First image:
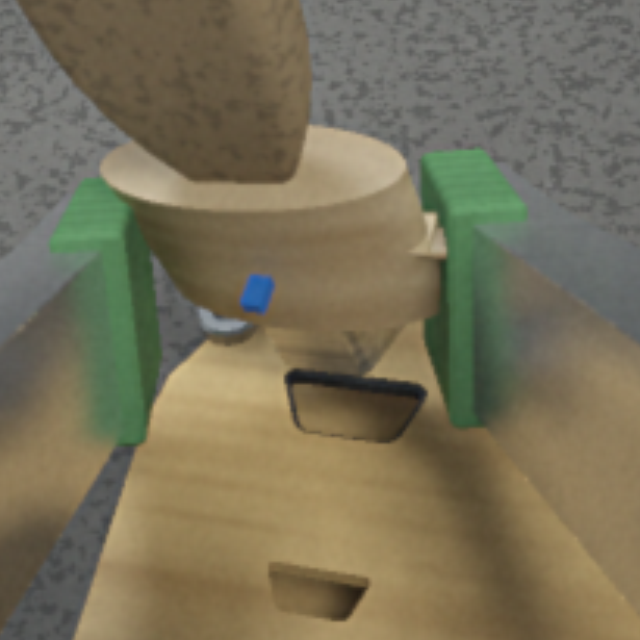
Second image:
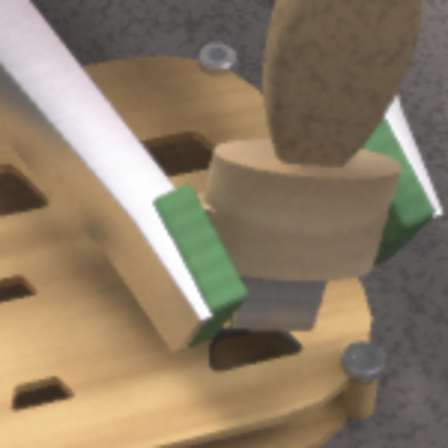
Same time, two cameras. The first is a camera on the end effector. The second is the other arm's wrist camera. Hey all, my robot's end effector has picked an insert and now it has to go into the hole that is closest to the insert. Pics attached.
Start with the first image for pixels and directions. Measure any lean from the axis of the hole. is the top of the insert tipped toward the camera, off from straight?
yes
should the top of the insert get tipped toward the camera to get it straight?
no
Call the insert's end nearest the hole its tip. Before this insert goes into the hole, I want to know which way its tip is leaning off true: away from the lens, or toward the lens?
Away from the lens
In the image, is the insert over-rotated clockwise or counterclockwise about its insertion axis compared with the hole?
clockwise
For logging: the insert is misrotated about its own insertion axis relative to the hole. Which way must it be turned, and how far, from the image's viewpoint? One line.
counterclockwise 8 degrees
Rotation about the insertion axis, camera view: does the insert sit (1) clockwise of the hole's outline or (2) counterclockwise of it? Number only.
1
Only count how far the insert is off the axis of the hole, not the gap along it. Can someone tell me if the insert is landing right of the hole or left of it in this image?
It's landing left of it.
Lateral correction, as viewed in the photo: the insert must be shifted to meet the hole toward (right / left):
Right
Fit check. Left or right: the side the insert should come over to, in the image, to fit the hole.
Right
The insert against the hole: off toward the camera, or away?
away
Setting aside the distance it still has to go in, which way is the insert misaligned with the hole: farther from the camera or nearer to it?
Farther
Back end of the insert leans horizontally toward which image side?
Left
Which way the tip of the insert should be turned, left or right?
It should be turned to the left.
